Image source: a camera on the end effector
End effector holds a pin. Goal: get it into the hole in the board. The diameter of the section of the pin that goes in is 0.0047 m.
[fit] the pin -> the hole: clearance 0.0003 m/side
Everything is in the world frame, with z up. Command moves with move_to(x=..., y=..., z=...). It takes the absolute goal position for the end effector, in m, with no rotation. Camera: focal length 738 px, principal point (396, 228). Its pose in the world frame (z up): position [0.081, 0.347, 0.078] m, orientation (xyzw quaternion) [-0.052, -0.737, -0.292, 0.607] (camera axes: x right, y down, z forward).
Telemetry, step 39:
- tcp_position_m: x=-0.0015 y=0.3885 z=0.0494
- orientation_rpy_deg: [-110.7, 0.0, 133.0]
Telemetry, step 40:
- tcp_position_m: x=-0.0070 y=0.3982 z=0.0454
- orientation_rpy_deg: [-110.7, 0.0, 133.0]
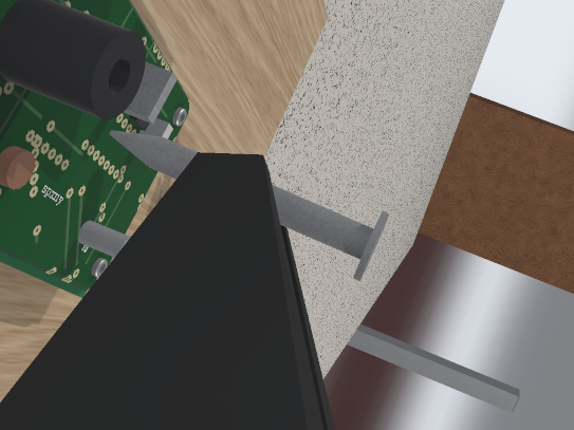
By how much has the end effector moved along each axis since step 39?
x=-0.0055 y=0.0097 z=-0.0040
